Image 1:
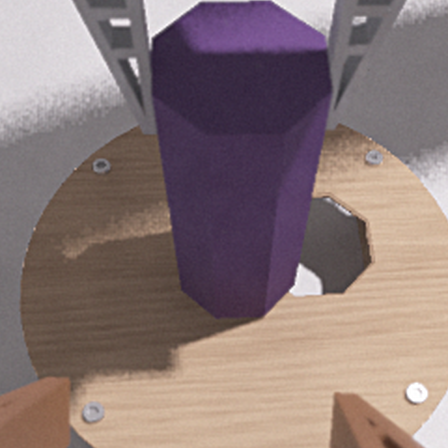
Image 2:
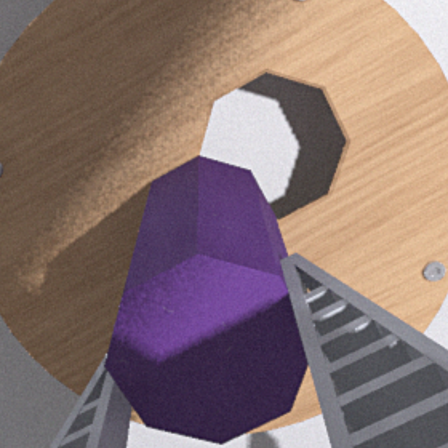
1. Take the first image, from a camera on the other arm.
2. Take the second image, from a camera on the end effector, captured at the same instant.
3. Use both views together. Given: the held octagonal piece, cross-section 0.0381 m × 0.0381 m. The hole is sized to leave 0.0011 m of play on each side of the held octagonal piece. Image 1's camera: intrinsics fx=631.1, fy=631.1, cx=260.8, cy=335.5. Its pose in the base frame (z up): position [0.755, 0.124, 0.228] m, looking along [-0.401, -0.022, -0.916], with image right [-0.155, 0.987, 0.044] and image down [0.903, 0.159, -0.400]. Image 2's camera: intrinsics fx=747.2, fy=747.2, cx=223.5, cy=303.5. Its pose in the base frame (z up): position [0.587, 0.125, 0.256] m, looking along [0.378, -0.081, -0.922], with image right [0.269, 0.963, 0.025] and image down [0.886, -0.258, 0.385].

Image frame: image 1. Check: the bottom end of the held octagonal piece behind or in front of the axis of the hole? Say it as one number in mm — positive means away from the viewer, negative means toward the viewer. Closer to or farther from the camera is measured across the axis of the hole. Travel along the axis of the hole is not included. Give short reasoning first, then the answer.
Image 1: tip at (236, 267), hole at (313, 242)
Image 2: tip at (207, 223), hole at (272, 149)
Let g be the gap along the axis, d the offset away from image 1's camera, and s the offset to the right in image 1
s ≈ -25.1 mm
In image 1 it looks -13.4 mm out along the axis: 0.54 g + 0.84 d + 0.09 s = -13.4
In image 2 it looks 11.5 mm out along the axis: 0.21 g - 0.97 d + 0.12 s = 11.5
Solving: g = 2.0 mm, d = -14.5 mm
Answer: -14.5
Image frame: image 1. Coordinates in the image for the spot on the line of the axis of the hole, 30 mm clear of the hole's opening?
(324, 190)
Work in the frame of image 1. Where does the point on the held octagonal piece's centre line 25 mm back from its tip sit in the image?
(237, 226)
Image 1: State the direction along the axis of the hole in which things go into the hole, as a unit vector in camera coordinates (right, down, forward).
[-0.04, 0.40, 0.92]
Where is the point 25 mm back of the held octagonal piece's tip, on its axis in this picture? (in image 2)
(207, 250)
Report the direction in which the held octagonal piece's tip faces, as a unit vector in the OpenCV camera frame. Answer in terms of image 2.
[-0.03, -0.39, 0.92]
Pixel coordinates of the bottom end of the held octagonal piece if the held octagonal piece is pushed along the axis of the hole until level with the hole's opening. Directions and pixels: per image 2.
(207, 221)
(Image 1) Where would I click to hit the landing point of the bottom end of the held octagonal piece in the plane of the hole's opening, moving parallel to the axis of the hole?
(236, 269)
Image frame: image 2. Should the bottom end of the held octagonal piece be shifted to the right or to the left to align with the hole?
right
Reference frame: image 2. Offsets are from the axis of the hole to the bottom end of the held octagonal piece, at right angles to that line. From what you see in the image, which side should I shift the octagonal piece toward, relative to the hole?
The right
